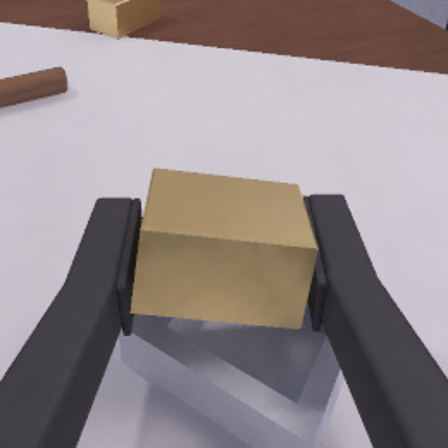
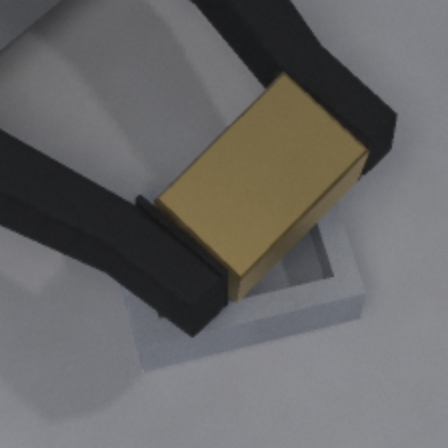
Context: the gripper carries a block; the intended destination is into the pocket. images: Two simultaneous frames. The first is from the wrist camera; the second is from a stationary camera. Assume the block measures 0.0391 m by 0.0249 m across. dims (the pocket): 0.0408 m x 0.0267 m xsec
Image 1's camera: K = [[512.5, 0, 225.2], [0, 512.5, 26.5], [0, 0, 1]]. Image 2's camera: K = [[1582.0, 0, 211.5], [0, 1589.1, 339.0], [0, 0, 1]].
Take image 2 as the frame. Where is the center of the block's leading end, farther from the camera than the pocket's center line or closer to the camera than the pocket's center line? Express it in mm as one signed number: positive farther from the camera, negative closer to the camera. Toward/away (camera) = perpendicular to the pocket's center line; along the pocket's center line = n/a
5
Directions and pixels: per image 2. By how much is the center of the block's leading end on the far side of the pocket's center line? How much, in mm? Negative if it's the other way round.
5
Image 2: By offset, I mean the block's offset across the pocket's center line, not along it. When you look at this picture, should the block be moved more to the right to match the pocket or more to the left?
left
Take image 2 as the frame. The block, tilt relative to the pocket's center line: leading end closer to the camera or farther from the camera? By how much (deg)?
12° farther
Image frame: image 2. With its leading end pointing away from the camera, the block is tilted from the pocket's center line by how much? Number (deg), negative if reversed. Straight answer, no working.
12
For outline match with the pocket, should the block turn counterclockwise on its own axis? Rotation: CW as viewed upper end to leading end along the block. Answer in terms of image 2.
no
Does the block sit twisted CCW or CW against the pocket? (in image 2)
It sits twisted 31° CCW.
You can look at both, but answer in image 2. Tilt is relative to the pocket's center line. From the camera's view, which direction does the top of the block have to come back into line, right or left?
Left
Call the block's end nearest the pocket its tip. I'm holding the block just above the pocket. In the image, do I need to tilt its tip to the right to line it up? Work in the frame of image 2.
Yes
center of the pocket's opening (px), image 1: x=244, y=312
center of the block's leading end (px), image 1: x=215, y=283
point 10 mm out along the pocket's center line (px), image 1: x=245, y=285
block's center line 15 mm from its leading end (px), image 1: x=223, y=232
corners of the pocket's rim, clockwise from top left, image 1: x=205, y=245, x=337, y=309, x=297, y=403, x=149, y=316
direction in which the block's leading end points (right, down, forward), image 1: [-0.15, 0.96, 0.25]
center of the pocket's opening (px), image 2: x=231, y=245
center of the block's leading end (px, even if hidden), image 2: x=257, y=204
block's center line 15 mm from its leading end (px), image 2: x=260, y=185
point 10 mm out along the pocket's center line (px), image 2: x=232, y=225
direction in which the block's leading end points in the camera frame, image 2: [-0.02, 0.18, 0.98]
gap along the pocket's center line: 10 mm
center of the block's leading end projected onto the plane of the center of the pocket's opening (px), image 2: x=255, y=225
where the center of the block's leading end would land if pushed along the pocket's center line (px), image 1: x=215, y=311
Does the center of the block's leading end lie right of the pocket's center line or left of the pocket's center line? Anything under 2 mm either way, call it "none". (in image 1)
left
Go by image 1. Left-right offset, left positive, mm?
8 mm
